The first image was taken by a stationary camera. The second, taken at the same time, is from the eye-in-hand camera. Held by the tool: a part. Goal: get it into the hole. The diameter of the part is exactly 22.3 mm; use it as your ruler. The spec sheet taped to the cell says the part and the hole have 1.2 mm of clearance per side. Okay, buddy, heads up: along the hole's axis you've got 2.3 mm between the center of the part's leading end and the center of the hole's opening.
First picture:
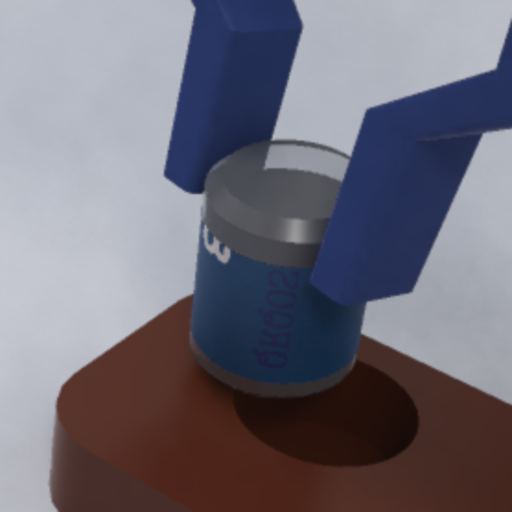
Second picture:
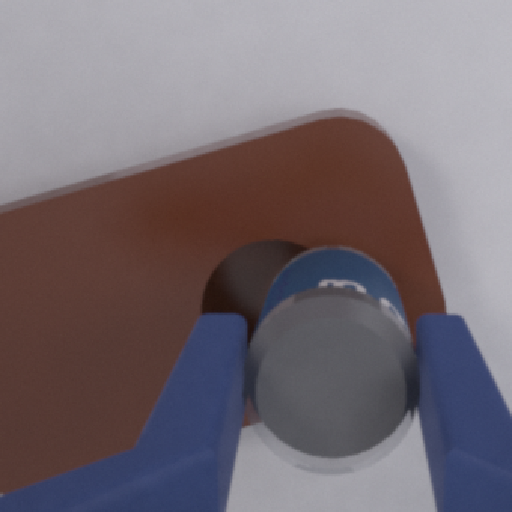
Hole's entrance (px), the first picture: (325, 406)
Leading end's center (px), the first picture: (271, 354)
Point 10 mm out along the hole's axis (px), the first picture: (338, 345)
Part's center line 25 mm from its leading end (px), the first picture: (293, 198)
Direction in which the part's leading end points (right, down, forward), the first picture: [-0.01, 0.77, 0.64]
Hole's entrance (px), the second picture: (273, 311)
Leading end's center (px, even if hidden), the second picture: (333, 310)
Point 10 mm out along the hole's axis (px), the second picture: (267, 338)
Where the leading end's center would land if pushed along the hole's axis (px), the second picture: (333, 304)
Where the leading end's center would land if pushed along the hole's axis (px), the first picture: (268, 368)
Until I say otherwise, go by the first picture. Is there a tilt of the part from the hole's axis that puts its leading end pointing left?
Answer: No
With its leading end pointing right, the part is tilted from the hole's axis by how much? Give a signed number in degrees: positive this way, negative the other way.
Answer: 2
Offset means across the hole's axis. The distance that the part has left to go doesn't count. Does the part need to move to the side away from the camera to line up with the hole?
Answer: No
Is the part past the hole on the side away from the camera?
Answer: Yes
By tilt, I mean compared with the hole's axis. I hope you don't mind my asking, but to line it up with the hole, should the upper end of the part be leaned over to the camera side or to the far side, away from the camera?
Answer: Far side
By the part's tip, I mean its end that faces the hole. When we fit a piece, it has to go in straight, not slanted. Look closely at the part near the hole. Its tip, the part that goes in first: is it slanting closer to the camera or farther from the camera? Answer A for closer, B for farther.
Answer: B
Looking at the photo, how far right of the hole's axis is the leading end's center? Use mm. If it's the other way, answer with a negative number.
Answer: -8
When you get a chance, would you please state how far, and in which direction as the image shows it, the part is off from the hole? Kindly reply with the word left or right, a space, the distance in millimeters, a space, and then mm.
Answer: left 8 mm
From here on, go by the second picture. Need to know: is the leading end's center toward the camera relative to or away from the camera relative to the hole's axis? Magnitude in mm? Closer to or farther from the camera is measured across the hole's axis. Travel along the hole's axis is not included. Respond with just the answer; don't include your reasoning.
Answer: Toward, 2 mm
